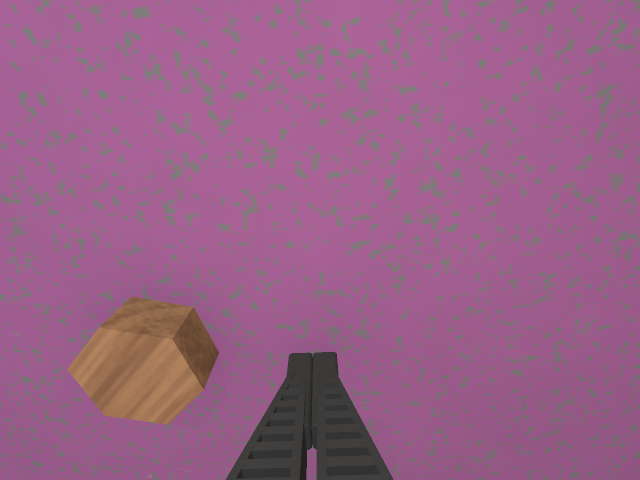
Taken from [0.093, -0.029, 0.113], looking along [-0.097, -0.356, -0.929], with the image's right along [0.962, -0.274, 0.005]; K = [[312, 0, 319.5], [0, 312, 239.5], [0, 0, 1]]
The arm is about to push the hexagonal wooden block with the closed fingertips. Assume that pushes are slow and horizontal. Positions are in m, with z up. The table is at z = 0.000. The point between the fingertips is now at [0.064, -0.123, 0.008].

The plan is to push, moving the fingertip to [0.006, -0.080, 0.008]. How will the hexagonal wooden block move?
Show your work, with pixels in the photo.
The push goes from [313, 363] to [143, 313].
In the photo, it goes mostly left.
The center of mass is at [149, 360]. Projected to the push's height, it's at [152, 356].
The push's line passes above the center of mass.
Pushing left, above the center of mass, turns it counterclockwise.
Answer: It slides, and turns counterclockwise by about 40° (seen from above).
